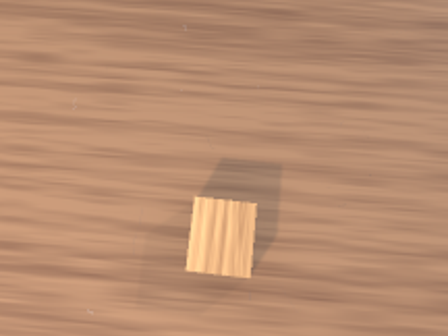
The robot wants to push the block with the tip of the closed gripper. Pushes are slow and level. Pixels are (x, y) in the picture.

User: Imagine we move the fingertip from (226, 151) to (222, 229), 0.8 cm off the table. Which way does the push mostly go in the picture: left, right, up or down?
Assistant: down

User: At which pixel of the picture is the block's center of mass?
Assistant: (221, 237)

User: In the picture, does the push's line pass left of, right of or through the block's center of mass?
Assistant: Through it

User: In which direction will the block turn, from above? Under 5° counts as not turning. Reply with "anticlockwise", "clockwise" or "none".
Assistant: none
